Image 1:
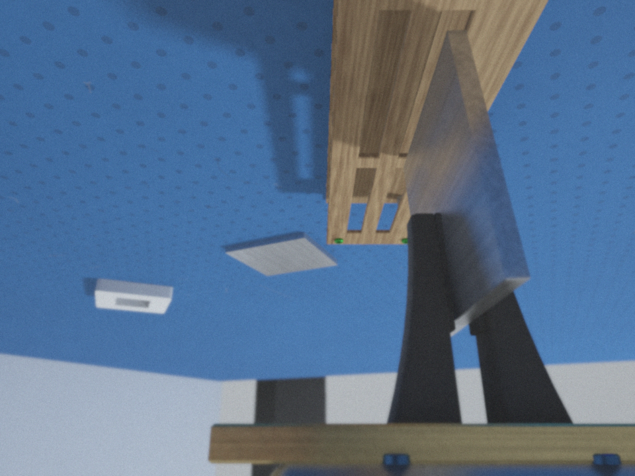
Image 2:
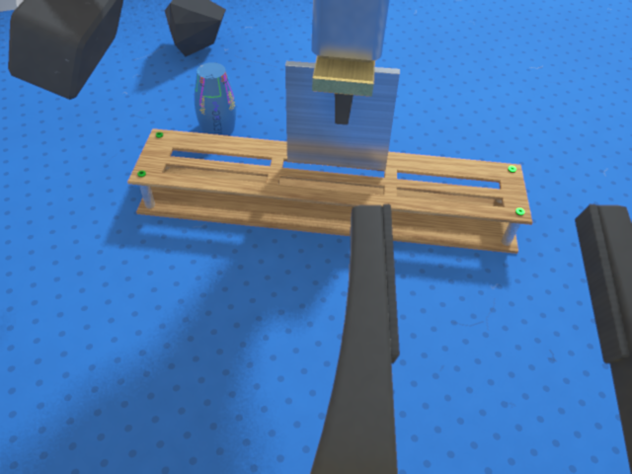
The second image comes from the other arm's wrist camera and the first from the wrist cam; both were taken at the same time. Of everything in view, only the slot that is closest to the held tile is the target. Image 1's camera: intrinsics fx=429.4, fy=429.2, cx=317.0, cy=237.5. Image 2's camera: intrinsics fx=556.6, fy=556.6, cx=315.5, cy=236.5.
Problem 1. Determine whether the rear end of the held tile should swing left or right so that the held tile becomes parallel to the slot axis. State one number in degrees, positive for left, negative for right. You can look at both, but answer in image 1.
+3

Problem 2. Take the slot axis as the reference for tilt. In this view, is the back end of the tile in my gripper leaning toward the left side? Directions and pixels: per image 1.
No

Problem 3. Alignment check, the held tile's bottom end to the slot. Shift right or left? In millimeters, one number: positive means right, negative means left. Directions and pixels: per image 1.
+0.3

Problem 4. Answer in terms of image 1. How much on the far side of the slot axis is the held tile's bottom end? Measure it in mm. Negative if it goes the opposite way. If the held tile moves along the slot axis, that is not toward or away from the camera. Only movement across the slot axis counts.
+1.3

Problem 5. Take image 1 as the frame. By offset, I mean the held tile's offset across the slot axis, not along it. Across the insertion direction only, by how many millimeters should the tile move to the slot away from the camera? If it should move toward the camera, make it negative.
-1.3 mm

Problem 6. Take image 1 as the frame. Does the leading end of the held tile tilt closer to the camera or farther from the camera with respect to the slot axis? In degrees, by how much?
0°
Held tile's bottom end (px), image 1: [428, 112]
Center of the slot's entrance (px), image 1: [428, 100]
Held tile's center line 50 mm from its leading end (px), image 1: [464, 303]
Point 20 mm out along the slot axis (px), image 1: [436, 167]
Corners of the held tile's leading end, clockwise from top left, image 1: [447, 29], [466, 29], [415, 166], [403, 166]
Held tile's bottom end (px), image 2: [336, 164]
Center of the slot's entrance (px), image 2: [333, 167]
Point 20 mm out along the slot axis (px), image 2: [336, 136]
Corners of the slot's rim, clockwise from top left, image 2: [283, 158], [384, 168], [384, 177], [281, 166]
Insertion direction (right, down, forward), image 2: [-0.04, 0.65, 0.76]
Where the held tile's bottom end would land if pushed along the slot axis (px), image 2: [336, 167]
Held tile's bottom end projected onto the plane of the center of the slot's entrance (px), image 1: [427, 103]

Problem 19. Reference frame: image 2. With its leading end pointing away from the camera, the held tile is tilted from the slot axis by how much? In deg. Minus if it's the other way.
-2

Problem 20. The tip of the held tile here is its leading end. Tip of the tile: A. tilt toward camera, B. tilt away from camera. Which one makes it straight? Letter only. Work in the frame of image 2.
B
